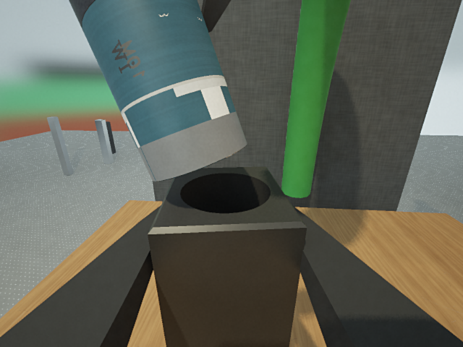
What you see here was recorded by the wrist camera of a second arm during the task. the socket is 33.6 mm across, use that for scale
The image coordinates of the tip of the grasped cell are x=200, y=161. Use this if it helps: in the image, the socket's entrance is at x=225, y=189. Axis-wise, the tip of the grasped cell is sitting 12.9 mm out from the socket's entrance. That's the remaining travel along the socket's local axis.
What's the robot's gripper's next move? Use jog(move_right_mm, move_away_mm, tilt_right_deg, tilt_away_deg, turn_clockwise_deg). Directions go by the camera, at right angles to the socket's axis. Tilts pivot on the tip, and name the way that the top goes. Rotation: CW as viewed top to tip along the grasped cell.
jog(8.4, 4.4, 19, -9, 0)
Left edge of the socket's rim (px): x=180, y=190
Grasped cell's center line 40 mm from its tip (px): x=150, y=36
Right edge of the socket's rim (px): x=269, y=187
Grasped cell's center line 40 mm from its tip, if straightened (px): x=193, y=19
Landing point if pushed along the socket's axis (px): x=202, y=195
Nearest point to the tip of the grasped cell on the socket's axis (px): x=225, y=156
